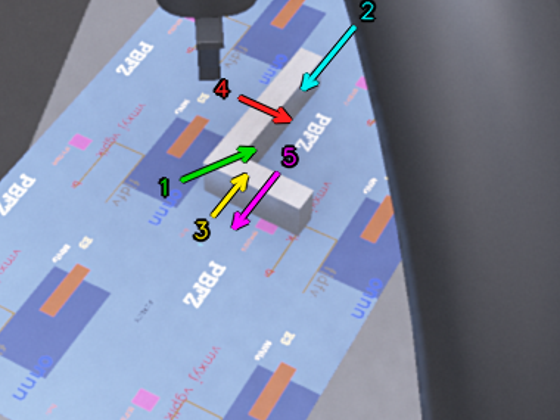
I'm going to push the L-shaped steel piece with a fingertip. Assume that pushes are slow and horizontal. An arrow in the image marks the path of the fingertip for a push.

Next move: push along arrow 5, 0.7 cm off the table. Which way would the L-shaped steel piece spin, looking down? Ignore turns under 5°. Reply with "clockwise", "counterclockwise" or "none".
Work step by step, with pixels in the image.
The push goes from [277, 173] to [234, 226].
In the image, it goes mostly down.
The center of mass is at [266, 144]. Projected to the push's height, it's at [266, 151].
The push's line passes right of the center of mass.
Pushing down, right of the center of mass, turns it clockwise.
Answer: clockwise
